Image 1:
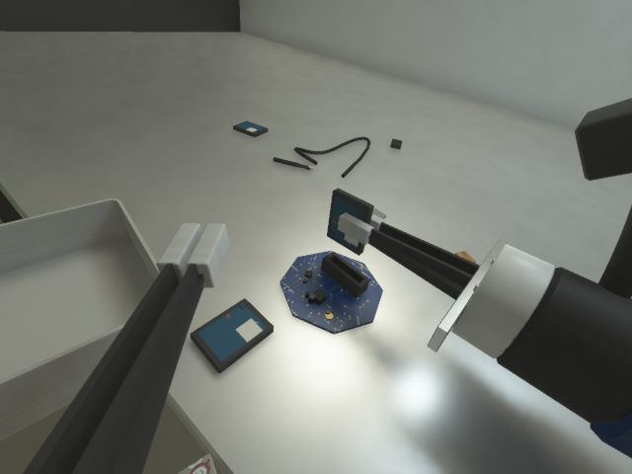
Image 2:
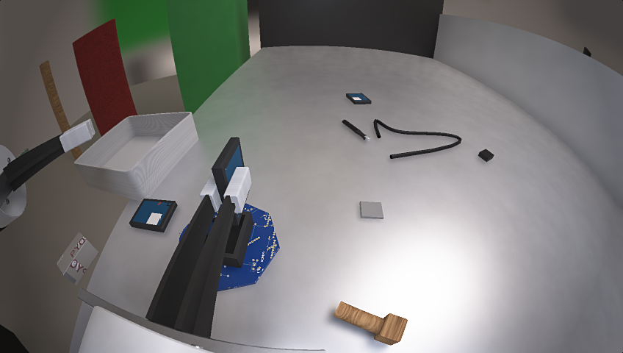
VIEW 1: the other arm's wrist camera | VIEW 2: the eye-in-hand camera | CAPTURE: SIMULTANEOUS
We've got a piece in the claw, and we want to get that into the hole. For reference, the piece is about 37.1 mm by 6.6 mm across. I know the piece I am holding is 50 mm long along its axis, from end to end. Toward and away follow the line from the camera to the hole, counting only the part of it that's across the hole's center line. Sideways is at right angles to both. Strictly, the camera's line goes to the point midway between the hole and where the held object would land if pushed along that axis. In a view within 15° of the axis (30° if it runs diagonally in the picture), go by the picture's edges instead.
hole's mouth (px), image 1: (346, 268)
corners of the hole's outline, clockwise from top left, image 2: (236, 214), (245, 214), (233, 253), (223, 252)
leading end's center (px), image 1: (344, 245)
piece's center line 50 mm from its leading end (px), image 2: (226, 150)
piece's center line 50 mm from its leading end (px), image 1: (353, 197)
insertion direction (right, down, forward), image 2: [-0.01, 0.76, 0.64]
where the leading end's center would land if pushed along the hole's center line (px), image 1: (340, 258)
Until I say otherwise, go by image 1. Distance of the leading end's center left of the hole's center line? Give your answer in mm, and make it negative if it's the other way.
6.8
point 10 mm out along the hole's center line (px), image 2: (231, 224)
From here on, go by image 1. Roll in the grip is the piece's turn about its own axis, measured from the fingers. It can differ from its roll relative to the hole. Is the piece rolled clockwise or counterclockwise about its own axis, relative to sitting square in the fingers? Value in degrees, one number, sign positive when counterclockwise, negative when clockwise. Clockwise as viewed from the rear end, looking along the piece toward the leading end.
0
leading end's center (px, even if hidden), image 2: (240, 207)
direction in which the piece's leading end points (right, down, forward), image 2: [-0.01, 0.80, 0.60]
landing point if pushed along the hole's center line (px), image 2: (245, 222)
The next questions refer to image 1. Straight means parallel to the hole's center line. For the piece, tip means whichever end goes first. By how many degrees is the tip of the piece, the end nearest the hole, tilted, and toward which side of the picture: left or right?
3° to the right
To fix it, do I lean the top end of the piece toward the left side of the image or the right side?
Right side
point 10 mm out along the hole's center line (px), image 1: (348, 260)
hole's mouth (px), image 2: (235, 232)
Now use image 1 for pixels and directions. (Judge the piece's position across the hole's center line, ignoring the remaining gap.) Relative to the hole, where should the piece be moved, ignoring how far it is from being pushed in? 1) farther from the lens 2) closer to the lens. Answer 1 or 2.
2
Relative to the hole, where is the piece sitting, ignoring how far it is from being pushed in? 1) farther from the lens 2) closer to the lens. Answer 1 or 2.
1
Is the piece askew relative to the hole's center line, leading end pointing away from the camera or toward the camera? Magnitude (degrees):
toward, 2°
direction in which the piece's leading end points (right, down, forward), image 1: [-0.08, 0.79, 0.61]
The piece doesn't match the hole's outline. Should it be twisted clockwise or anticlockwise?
clockwise
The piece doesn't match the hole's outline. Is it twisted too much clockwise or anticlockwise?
anticlockwise
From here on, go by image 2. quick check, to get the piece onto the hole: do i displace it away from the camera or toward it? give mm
toward the camera, 6.8 mm
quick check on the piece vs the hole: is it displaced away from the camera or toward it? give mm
away from the camera, 6.8 mm
